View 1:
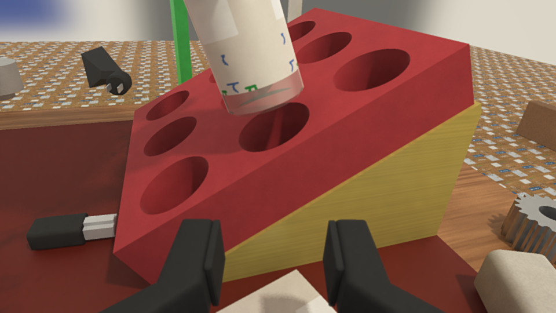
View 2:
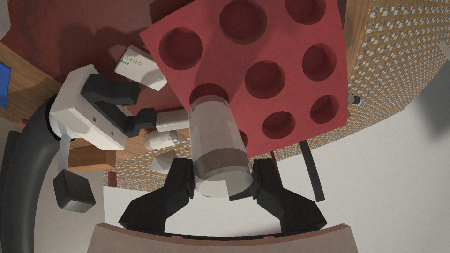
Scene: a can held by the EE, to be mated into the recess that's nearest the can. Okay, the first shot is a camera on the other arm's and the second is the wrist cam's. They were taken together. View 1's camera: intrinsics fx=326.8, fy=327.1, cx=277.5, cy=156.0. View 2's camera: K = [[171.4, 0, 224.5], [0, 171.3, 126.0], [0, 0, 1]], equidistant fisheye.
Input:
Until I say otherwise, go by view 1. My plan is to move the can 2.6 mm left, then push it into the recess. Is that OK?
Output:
No. Swing the can's rear end 8° left and 9° closer to the camera, pivoting on its leading end. Then make that move, and slide it straight in.
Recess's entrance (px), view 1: x=273, y=125
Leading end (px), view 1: x=266, y=101
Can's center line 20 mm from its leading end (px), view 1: x=252, y=58
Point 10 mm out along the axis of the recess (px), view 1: x=264, y=108
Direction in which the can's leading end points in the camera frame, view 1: [0.30, 0.86, 0.42]
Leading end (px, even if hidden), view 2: x=209, y=111
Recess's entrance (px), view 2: x=209, y=101
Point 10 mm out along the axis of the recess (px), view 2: x=208, y=107
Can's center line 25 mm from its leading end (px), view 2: x=213, y=131
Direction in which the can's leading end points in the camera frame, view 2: [-0.20, -0.67, 0.72]
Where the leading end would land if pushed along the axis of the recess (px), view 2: x=210, y=104
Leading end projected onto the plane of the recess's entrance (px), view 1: x=277, y=123
